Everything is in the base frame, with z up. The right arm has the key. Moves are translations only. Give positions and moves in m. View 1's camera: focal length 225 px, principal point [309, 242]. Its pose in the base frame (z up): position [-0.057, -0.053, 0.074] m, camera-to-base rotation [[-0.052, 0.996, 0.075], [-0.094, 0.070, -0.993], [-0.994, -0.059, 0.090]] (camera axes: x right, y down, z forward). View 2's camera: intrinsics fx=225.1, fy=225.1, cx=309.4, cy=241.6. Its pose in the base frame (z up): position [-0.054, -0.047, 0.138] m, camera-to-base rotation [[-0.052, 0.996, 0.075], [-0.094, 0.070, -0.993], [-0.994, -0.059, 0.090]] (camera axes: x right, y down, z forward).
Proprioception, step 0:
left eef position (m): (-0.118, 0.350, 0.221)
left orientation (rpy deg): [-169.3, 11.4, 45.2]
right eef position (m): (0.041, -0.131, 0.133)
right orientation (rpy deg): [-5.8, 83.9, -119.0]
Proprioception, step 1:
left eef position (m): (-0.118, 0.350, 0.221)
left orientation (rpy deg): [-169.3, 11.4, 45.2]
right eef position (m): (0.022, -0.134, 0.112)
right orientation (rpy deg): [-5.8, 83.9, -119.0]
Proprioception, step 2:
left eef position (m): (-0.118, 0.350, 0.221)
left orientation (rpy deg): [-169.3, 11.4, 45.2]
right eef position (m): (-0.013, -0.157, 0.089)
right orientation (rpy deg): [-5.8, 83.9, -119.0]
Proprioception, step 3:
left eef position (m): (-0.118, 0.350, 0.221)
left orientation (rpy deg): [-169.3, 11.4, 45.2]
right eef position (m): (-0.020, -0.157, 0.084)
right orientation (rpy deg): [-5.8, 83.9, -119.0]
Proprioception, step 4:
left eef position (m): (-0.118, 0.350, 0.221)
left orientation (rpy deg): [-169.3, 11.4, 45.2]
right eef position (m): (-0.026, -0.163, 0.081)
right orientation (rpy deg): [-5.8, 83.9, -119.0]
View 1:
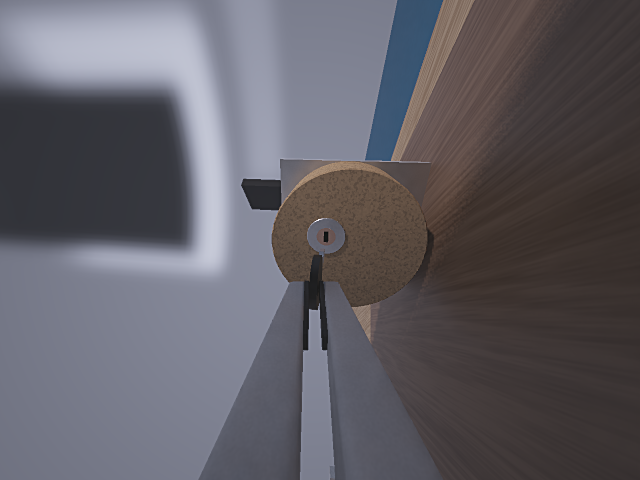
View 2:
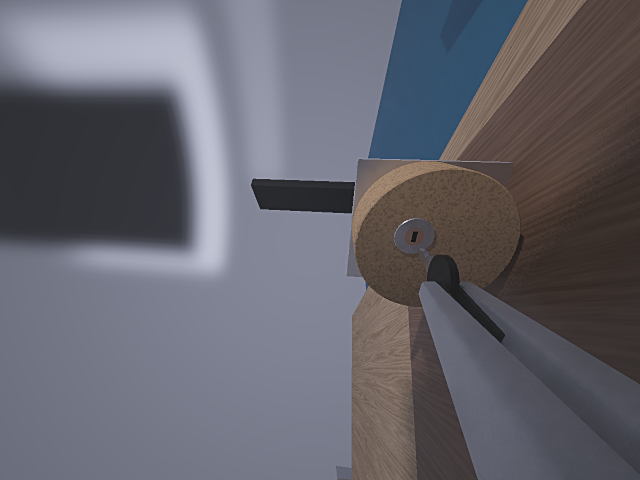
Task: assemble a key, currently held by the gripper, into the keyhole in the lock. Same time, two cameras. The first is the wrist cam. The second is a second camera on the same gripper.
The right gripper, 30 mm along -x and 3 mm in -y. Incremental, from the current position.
(-0.030, -0.003, 0.000)
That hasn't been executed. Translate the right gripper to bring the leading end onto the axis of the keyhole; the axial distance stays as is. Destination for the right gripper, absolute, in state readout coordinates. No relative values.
(-0.027, -0.163, 0.080)
